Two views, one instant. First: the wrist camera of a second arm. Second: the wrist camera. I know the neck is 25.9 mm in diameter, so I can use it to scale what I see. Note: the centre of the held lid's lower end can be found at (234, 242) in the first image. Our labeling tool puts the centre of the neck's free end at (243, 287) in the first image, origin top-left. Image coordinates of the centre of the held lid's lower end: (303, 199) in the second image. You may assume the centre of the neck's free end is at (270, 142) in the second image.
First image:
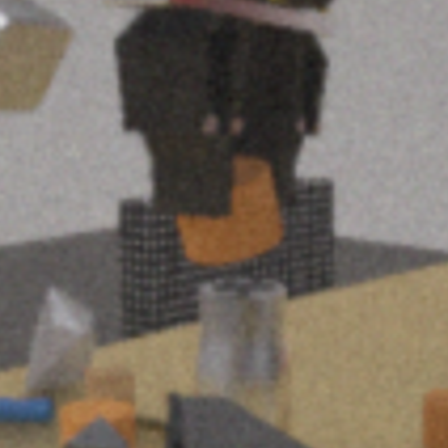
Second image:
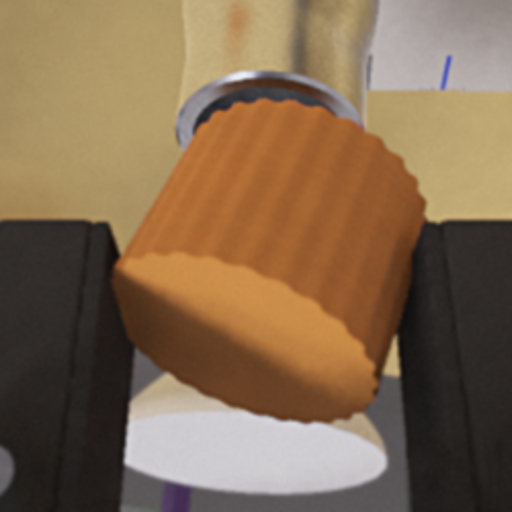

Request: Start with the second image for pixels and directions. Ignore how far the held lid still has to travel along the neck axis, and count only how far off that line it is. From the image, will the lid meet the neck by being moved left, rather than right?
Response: Yes
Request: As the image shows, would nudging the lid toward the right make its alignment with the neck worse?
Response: Yes
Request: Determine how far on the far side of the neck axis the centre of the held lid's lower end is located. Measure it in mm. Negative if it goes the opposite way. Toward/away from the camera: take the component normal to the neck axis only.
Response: -5.3
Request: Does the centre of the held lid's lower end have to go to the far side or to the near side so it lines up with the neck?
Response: far side
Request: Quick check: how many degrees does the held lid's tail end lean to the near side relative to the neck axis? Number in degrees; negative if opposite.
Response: 5.5
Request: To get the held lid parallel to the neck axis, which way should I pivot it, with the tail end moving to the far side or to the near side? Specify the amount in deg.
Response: 5.5 degrees to the far side
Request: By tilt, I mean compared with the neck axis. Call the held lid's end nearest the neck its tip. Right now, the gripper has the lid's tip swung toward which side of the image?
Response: Right
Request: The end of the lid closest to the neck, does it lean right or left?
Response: It leans right.
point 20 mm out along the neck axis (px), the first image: (243, 222)
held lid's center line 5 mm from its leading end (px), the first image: (231, 227)
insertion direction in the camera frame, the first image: [0.01, 0.96, 0.29]
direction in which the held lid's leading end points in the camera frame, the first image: [0.24, 0.85, 0.47]
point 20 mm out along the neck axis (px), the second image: (259, 270)
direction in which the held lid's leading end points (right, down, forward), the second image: [0.35, -0.76, 0.55]
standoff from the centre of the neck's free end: 12.8 mm
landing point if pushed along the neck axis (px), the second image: (307, 118)
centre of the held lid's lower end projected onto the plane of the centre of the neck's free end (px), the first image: (235, 283)
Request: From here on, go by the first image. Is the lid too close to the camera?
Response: No.
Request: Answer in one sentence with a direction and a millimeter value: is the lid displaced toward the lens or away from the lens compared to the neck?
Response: It is displaced 6.7 mm away from the lens.
